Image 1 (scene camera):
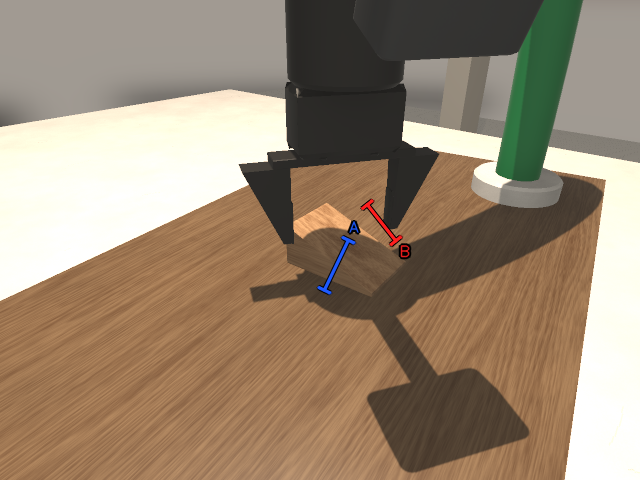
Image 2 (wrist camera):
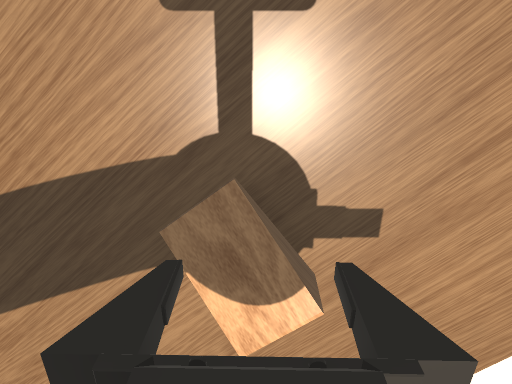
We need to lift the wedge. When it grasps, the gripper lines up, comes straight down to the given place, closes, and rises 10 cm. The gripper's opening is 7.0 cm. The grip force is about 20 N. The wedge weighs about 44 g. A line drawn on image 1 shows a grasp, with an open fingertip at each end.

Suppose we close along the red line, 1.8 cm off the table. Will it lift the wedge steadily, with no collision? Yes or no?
No
